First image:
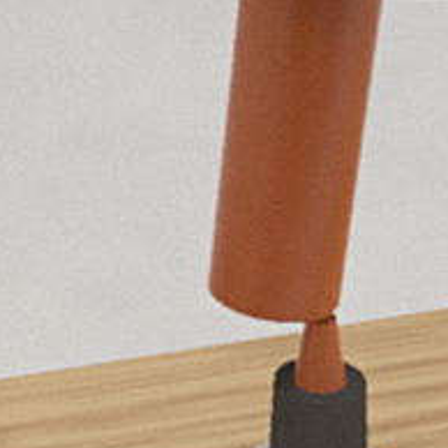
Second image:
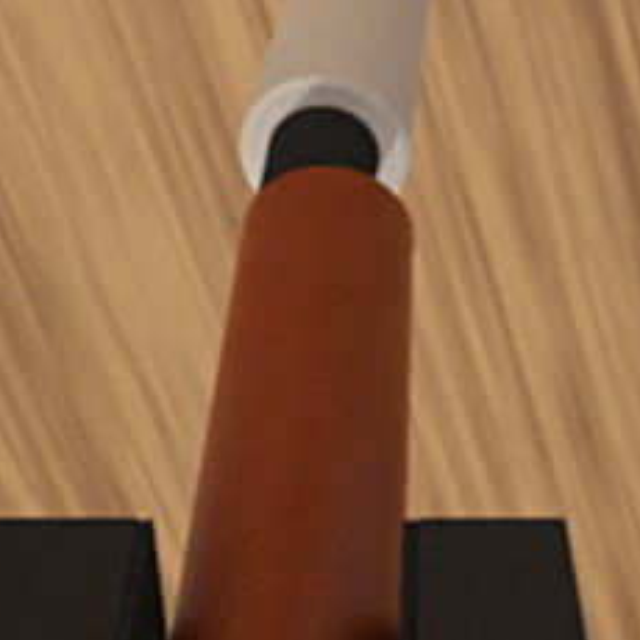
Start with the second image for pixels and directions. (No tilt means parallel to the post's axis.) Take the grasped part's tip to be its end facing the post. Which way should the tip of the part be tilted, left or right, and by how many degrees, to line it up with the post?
Right, 4 degrees
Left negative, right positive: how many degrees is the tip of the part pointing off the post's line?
-4°
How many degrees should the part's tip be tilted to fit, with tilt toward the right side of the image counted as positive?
4°
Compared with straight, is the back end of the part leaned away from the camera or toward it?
Away from the camera
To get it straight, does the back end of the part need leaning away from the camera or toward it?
Toward the camera
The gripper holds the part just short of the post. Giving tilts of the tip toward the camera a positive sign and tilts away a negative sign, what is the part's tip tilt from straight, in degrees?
+5°
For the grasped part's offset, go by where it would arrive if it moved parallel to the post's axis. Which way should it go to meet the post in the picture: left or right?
Left
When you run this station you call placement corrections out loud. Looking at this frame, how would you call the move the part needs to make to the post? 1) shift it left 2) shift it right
1
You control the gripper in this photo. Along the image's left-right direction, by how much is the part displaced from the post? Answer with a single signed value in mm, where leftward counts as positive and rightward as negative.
-1.8 mm
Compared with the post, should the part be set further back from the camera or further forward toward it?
Further back
